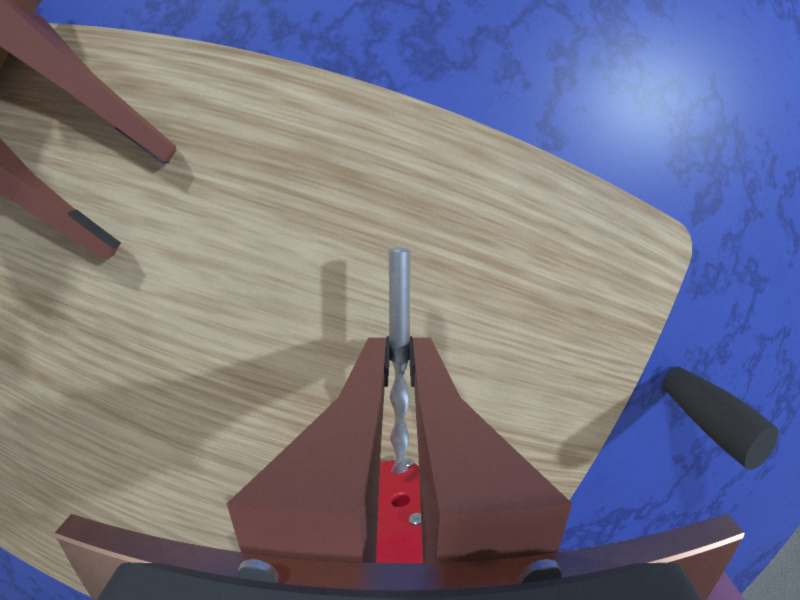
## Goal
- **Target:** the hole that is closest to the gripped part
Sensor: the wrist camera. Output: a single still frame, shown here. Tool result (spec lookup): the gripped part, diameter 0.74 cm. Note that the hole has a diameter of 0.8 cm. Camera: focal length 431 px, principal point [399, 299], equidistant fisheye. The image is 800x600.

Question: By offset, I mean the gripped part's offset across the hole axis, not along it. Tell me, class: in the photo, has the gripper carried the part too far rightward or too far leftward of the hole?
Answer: It has carried it too far rightward.
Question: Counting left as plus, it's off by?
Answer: -2.2 mm
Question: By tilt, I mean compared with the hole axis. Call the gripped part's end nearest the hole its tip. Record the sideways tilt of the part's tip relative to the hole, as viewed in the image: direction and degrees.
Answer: Left, 9°
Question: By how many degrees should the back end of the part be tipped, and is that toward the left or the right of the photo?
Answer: 9°, toward the left.
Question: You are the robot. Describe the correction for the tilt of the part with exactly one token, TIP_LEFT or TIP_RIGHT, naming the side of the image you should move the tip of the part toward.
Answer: TIP_RIGHT
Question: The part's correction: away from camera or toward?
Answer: Toward the camera.
